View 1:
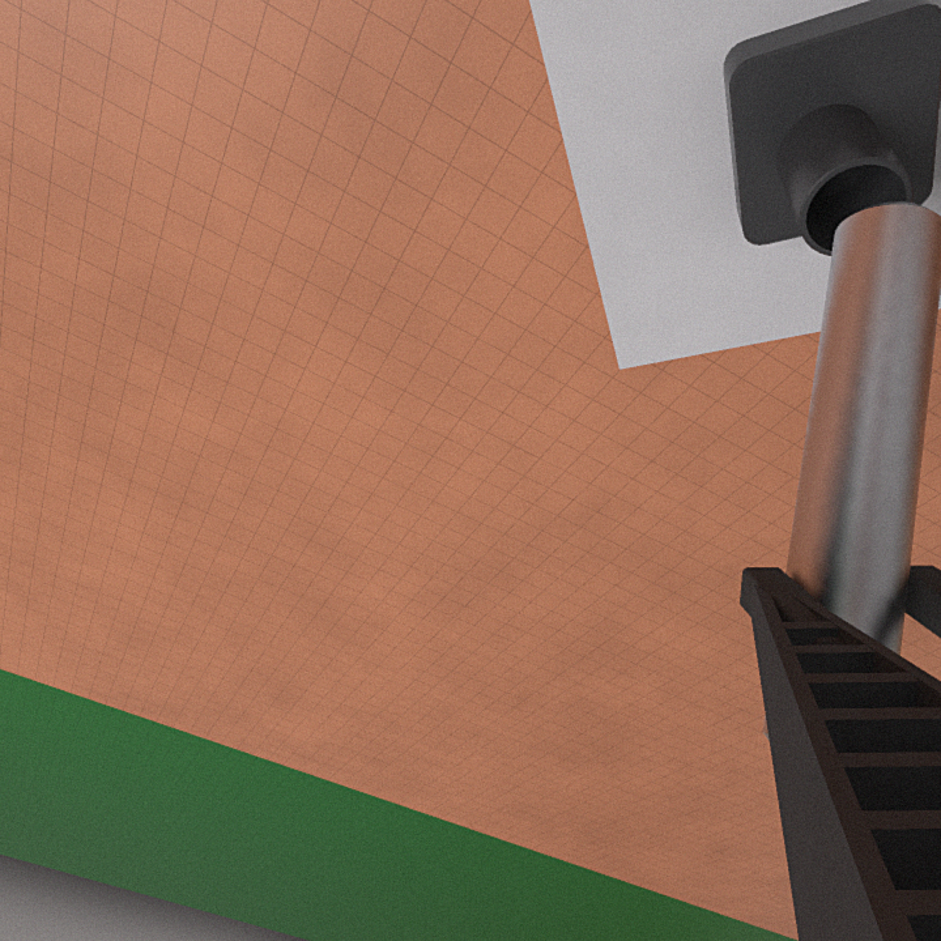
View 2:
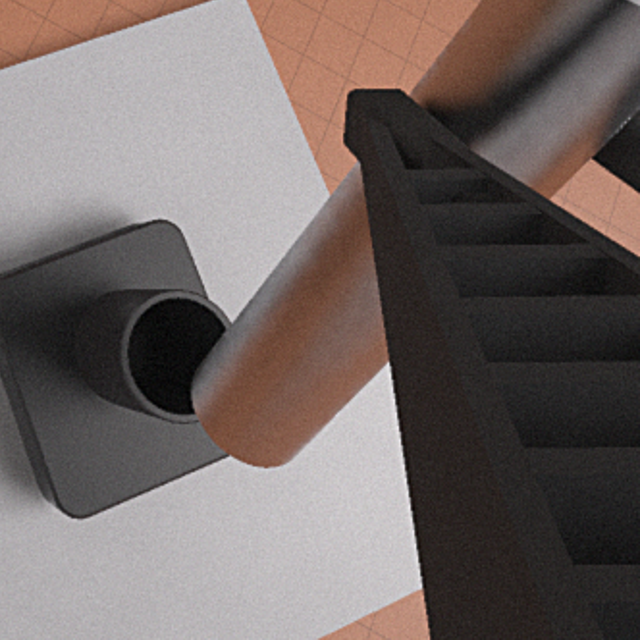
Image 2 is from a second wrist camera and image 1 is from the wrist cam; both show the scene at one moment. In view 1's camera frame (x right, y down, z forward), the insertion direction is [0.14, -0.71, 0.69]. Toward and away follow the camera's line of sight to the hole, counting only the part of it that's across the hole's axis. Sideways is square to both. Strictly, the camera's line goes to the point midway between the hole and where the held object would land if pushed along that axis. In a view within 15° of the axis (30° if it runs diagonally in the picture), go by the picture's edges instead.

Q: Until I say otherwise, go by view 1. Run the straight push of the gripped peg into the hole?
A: Not yet. Tilt the gripped peg's rear end 26 deg right and 20 deg to the near side, pivoting on its tip. Move the gripped peg 4.1 mm left and 6.6 mm to the far side. Then slide it straight in.
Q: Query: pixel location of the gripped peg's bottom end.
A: [890, 225]
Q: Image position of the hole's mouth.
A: [855, 210]
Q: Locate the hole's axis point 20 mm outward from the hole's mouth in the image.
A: [878, 254]
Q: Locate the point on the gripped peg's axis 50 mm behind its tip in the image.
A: [858, 470]
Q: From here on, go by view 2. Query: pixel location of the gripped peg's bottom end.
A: [242, 413]
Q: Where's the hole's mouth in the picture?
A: [181, 355]
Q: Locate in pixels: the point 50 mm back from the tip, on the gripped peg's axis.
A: [401, 232]
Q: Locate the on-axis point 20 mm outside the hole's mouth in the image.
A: [224, 362]
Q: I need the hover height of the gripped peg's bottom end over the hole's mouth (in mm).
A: 22.8 mm
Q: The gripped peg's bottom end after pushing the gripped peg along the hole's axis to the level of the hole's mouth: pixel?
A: [191, 400]
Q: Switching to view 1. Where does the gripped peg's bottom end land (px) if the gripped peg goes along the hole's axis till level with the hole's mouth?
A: [862, 175]
